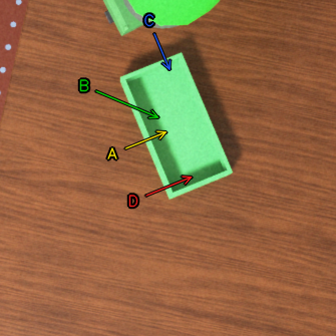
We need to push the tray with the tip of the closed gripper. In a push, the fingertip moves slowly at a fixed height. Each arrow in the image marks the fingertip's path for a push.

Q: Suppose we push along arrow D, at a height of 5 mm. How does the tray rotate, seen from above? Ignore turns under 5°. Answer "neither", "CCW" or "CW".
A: CCW
